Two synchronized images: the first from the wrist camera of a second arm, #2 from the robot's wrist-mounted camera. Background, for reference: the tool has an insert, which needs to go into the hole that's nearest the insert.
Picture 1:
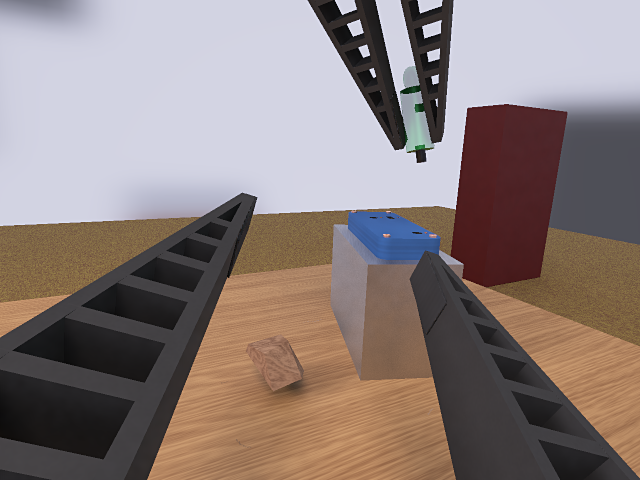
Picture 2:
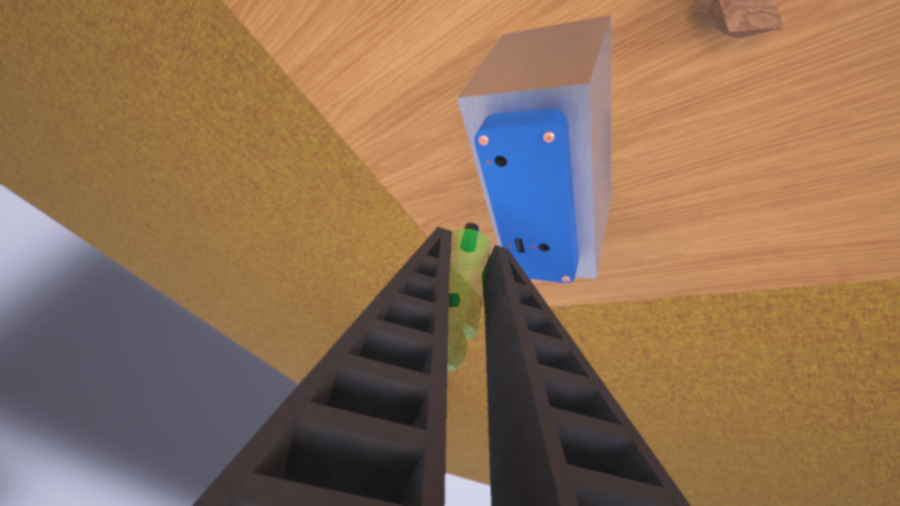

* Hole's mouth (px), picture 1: (417, 232)
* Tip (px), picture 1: (421, 162)
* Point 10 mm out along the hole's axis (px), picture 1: (418, 218)
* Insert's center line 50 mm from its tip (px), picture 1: (413, 83)
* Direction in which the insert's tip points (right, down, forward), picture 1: [0.13, 0.99, 0.09]
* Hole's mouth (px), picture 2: (500, 161)
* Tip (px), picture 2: (471, 226)
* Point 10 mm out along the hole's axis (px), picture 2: (494, 173)
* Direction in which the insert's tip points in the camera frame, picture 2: [0.18, -0.83, 0.54]
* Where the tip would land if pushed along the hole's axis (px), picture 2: (503, 161)
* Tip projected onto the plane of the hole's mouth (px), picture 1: (415, 232)
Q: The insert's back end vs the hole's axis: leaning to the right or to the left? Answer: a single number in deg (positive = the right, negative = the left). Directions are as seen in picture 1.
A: -11
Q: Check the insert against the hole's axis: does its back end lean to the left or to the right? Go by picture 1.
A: Left
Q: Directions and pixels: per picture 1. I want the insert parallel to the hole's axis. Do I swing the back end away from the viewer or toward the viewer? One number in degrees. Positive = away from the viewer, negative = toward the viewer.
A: -5
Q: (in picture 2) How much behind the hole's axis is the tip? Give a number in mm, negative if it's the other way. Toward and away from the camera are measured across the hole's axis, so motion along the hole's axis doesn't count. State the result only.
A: -0.8
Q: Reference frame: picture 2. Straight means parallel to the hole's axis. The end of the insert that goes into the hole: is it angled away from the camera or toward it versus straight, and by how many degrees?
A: Toward the camera, 3°
